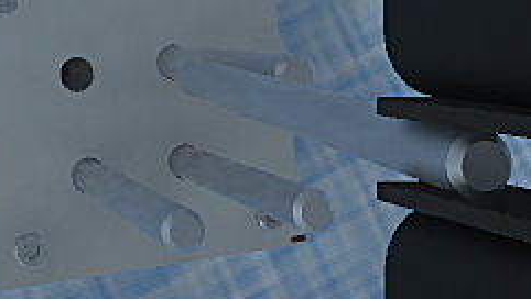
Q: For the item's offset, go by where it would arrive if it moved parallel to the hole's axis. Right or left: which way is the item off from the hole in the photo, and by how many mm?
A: Right, 9.9 mm
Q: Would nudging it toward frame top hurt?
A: Yes
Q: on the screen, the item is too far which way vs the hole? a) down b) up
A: b
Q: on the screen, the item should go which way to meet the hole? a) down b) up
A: a
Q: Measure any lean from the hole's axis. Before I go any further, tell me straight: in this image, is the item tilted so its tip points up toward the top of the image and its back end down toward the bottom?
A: Yes
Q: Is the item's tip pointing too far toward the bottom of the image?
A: No
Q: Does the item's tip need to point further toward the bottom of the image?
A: Yes
